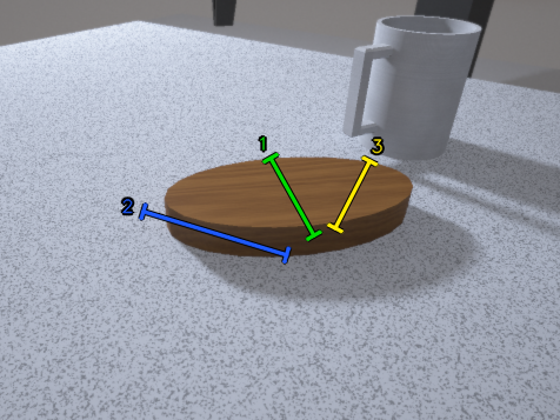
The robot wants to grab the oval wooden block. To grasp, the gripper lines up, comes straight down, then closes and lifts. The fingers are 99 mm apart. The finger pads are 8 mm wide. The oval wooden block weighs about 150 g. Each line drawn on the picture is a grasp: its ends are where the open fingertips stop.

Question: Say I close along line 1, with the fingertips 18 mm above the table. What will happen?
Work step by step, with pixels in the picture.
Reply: Open fingertips: (270, 158) and (313, 235)
Way in: clear.
The fingers overlap it by 4 mm from their tips.
Width at the pads: 86 mm
Once gripped, the pads press on it head-on.
Weight: about 150 g
Center of mass: (290, 201), 2 mm horizontally from the middle of where it's gripped
The pads can hold that.
Answer: It's held firmly, and lifts cleanly.
